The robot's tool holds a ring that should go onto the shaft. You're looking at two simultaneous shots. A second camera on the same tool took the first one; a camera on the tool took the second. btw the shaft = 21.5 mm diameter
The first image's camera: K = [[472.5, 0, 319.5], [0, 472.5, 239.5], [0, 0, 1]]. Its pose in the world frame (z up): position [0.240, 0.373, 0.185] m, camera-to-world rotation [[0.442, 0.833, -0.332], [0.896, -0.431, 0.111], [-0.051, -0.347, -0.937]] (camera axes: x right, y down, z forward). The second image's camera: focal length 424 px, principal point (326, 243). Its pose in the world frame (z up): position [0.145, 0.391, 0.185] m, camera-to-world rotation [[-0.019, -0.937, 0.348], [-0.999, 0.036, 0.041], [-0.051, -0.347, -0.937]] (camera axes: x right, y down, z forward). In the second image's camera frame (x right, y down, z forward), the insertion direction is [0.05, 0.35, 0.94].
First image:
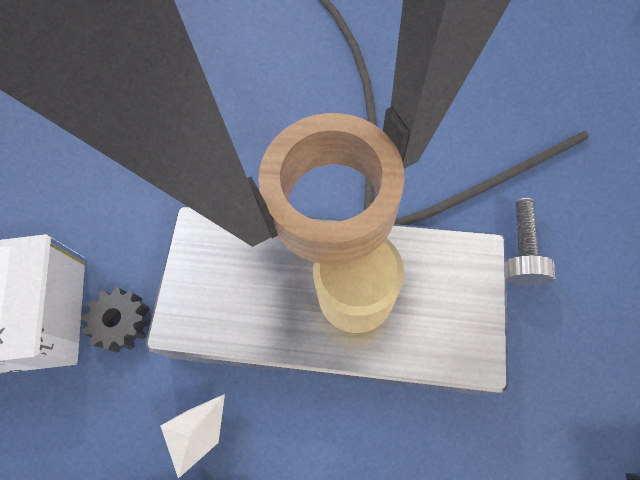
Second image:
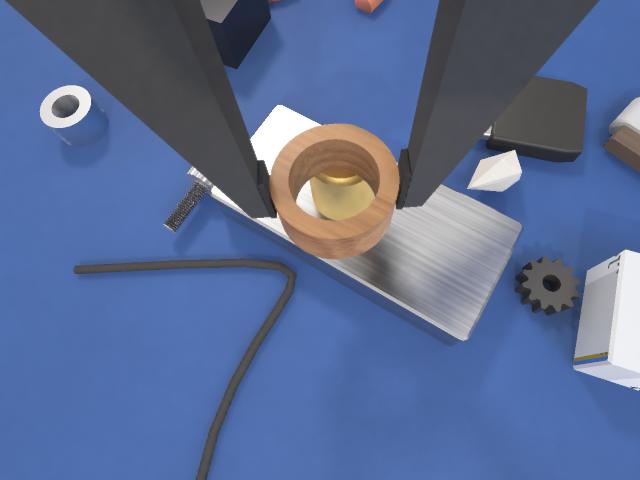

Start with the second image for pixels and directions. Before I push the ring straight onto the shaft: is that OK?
No. Shift the ring 2.3 mm to the right and 17.4 mm further from the camera. Then push it straight on.
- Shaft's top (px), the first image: (358, 268)
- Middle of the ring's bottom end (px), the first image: (332, 204)
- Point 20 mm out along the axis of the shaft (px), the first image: (361, 238)
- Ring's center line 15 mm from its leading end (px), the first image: (331, 175)
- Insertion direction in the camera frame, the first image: [0.05, 0.35, 0.94]
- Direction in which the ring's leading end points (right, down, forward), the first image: [0.05, 0.35, 0.94]
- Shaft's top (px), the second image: (341, 151)
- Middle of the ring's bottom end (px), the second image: (335, 205)
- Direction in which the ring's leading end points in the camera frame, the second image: [0.05, 0.35, 0.94]
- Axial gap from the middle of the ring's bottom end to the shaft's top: 0.2 mm
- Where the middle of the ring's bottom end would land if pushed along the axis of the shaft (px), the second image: (335, 205)
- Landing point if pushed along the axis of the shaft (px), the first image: (332, 204)
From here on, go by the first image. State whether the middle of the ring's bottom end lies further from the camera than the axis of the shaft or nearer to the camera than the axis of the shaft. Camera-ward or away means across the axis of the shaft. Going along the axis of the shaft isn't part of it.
Further
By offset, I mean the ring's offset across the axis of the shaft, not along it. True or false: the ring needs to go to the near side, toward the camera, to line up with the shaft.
True
